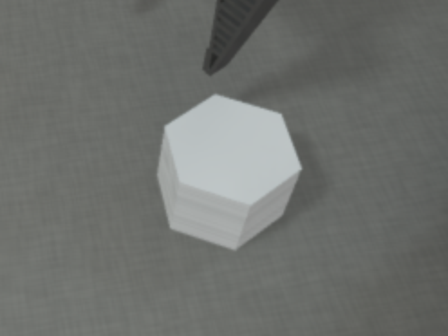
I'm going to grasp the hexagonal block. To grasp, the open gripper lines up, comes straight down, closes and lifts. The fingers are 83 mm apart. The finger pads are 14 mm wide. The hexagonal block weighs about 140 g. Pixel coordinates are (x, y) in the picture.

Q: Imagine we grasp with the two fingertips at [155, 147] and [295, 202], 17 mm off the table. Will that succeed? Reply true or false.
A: true
